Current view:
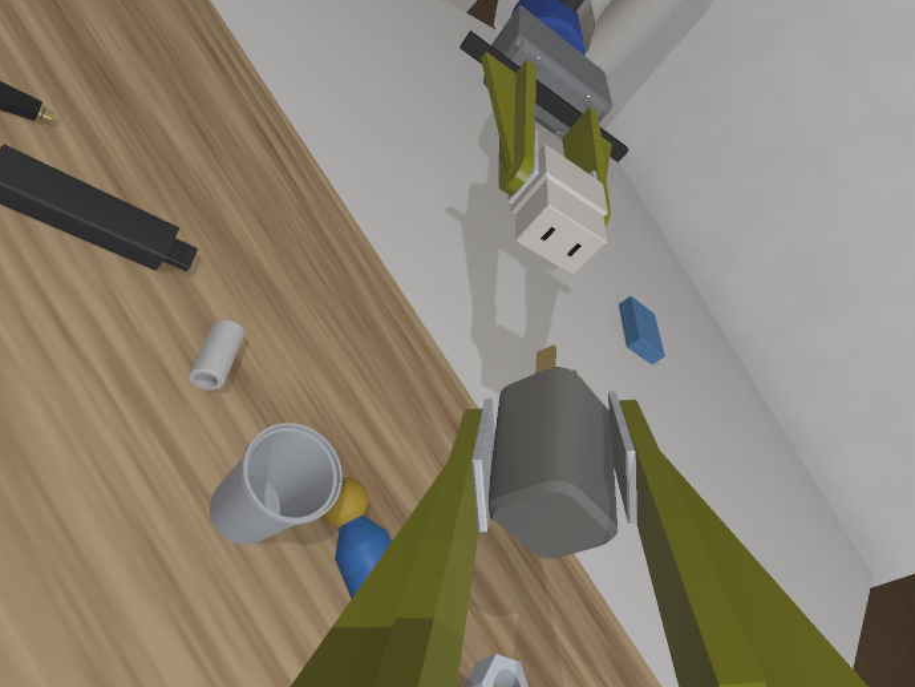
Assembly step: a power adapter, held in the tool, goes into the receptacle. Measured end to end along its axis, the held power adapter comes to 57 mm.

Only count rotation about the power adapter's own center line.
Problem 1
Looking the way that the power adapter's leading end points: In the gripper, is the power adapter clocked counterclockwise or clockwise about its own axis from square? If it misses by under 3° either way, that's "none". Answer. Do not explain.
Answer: counterclockwise
